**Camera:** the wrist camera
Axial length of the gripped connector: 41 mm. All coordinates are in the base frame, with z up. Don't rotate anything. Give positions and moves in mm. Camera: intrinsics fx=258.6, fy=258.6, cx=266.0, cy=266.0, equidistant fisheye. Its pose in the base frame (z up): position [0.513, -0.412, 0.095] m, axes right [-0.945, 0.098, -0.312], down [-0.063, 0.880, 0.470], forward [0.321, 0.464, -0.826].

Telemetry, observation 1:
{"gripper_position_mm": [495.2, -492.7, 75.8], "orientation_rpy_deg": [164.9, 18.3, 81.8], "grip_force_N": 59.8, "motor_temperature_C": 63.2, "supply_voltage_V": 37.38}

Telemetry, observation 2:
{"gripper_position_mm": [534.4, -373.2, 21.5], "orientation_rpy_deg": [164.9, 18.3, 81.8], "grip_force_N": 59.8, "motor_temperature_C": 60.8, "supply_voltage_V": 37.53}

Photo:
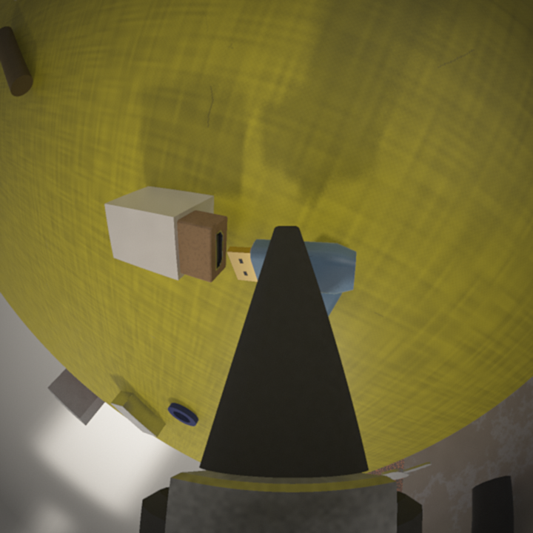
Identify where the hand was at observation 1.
[495.2, -492.7, 75.8]
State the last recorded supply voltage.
37.53 V
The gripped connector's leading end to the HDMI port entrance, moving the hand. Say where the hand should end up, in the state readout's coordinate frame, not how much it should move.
[541.4, -376.2, 18.6]
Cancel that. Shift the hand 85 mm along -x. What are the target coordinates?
[449.4, -373.2, 21.5]
